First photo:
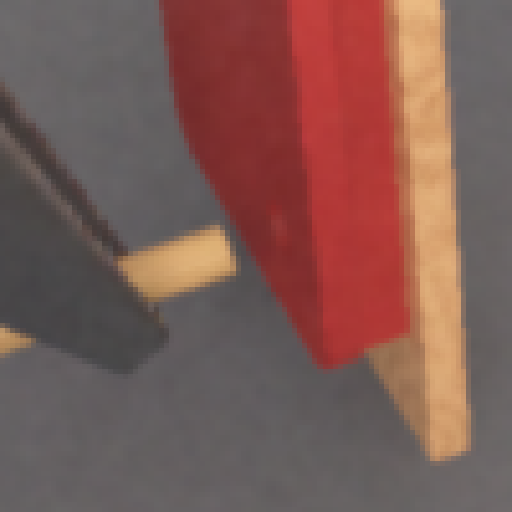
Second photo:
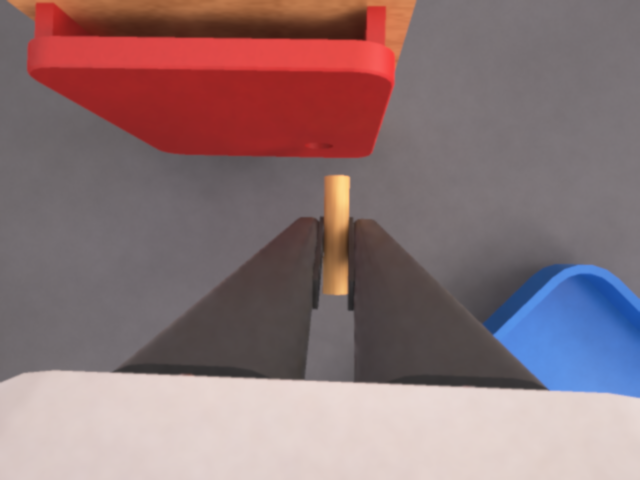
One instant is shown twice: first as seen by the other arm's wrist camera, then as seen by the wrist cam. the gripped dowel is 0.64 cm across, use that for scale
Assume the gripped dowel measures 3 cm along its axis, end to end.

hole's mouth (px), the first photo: (279, 226)
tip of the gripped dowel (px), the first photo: (225, 250)
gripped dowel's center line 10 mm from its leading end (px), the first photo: (147, 276)
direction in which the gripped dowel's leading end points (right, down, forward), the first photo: [0.88, -0.30, 0.36]
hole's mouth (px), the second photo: (318, 145)
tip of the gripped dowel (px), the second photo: (337, 177)
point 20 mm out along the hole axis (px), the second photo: (316, 221)
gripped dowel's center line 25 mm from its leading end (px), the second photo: (335, 274)
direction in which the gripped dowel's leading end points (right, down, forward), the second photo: [0.02, -1.00, 0.00]
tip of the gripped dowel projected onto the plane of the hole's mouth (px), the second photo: (337, 143)
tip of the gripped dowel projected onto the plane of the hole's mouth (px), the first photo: (290, 229)
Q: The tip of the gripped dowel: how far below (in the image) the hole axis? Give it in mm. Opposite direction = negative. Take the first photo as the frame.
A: 1
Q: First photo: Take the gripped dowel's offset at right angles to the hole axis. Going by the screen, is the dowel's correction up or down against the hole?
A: The correction is up on the screen.
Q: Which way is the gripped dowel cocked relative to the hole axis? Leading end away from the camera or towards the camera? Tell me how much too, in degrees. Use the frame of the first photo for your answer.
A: 0 deg
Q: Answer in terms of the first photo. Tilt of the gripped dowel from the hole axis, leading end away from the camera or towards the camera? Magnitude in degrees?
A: 0 deg
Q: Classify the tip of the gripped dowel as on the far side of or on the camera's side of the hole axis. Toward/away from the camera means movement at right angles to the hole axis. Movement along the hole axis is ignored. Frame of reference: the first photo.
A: camera's side
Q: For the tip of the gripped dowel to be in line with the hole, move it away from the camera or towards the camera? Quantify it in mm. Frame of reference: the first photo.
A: away, 6 mm
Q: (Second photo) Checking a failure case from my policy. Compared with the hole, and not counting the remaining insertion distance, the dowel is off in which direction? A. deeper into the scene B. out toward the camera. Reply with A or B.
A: B
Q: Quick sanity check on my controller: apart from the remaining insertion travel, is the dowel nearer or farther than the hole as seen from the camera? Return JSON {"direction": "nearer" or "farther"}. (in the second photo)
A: {"direction": "nearer"}
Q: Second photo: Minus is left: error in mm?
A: 5 mm
